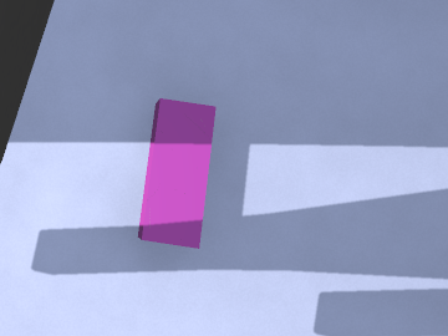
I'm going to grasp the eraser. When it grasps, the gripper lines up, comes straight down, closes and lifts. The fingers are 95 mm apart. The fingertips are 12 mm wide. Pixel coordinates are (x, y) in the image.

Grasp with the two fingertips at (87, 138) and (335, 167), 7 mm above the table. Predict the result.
It's held firmly, and lifts cleanly.
